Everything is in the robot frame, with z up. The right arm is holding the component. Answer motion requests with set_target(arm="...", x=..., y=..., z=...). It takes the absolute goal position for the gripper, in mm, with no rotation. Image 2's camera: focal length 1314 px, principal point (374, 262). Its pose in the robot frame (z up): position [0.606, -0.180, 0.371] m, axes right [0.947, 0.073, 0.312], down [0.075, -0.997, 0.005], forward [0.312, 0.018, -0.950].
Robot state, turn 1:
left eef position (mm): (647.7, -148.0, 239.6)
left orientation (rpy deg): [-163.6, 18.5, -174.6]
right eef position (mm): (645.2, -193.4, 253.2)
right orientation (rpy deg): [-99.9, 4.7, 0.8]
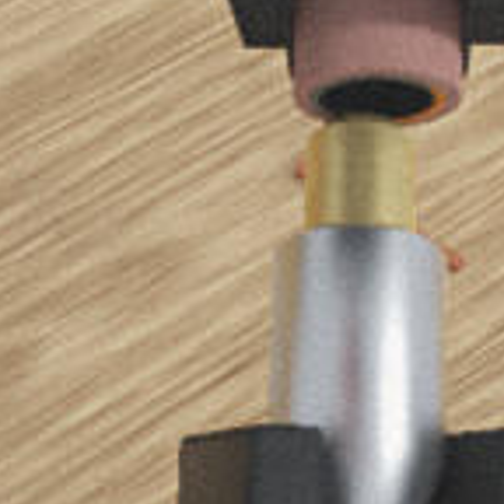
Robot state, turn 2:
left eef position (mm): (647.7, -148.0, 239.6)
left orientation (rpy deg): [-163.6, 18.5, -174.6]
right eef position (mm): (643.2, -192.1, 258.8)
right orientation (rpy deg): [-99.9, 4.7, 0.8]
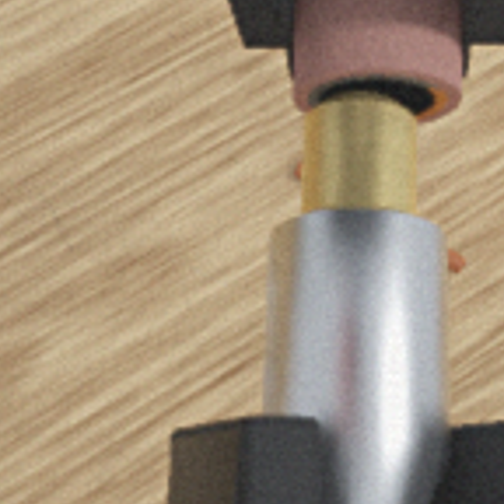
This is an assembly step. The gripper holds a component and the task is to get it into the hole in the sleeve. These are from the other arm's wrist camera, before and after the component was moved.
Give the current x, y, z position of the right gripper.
(643.2, -192.1, 258.8)

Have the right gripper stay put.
set_target(arm="right", x=643.2, y=-192.1, z=258.8)

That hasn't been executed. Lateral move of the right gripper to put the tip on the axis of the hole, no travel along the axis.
set_target(arm="right", x=644.6, y=-191.9, z=259.8)
